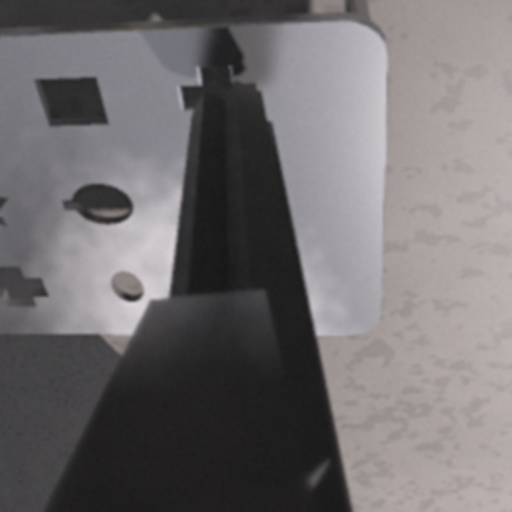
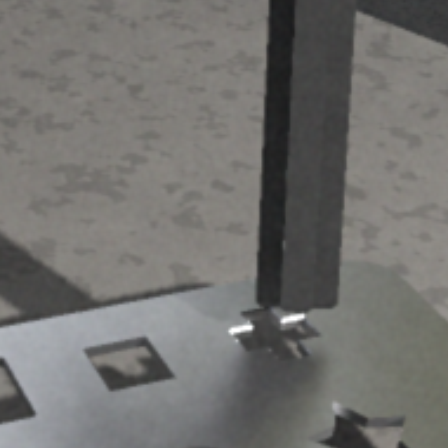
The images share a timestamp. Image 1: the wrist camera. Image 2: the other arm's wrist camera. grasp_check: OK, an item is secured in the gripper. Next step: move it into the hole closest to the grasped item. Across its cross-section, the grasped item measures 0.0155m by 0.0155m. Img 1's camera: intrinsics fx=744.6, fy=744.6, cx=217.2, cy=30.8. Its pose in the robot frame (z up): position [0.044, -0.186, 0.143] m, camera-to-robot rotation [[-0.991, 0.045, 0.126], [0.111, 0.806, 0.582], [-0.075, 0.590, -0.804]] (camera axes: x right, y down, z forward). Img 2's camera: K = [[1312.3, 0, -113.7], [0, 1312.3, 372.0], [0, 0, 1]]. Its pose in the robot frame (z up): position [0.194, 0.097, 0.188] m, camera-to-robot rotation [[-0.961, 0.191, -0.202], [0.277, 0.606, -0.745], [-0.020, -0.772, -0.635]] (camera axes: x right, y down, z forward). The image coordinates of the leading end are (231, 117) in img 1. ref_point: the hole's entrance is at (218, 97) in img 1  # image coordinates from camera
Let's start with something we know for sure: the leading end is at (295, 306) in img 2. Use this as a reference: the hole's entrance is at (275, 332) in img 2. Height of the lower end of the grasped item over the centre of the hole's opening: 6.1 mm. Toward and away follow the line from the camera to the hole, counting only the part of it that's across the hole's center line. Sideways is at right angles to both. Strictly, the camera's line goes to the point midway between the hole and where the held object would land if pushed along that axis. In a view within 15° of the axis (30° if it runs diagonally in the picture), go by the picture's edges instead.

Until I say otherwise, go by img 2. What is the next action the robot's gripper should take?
Swing the item's back end 9 degrees right and 23 degrees towards the camera, pivoting on its leading end. Turn it 31 degrees counterclockwise, as seen from its back end. Move the item 2.7 mm left and 1.8 mm towards the camera. Then slide it straight in.
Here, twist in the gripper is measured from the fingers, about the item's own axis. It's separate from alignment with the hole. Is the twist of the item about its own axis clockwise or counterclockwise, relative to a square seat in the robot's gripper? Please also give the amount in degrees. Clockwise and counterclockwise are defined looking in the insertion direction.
31 degrees clockwise
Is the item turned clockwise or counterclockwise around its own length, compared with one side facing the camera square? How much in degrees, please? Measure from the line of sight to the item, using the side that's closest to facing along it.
2 degrees counterclockwise
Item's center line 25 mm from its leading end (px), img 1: (233, 163)
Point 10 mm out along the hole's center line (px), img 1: (214, 130)
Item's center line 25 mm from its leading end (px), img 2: (302, 179)
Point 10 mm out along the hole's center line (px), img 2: (284, 292)
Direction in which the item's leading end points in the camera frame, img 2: [0.03, 0.97, 0.25]
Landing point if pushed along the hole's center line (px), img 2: (290, 330)
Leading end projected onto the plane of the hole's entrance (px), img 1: (233, 97)
